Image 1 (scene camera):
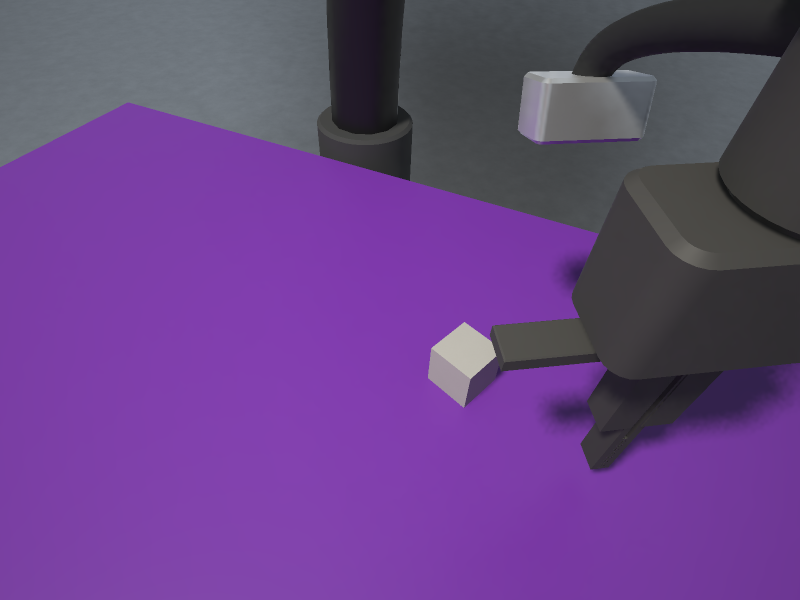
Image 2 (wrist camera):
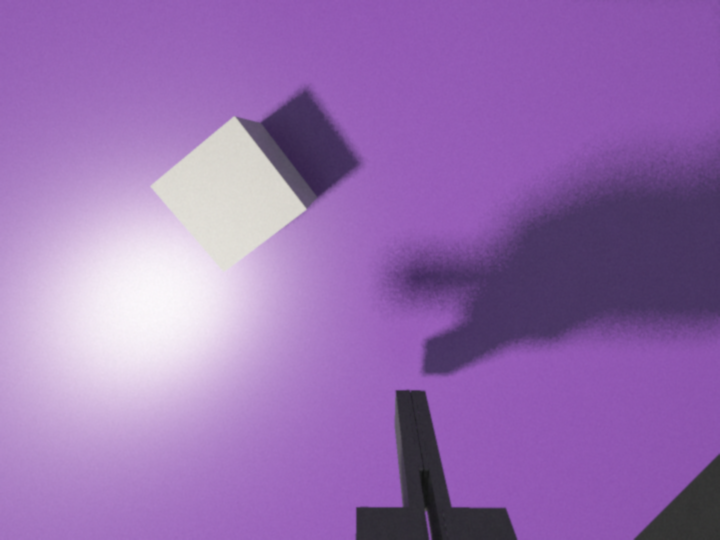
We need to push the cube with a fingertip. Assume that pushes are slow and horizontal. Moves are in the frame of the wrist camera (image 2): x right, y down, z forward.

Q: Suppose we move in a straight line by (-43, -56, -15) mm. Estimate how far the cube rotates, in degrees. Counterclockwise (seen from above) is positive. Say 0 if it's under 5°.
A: 0

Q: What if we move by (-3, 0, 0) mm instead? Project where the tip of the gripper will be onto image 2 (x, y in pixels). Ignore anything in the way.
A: (399, 407)

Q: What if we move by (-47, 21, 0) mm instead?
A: (254, 476)

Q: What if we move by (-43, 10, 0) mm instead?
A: (267, 441)
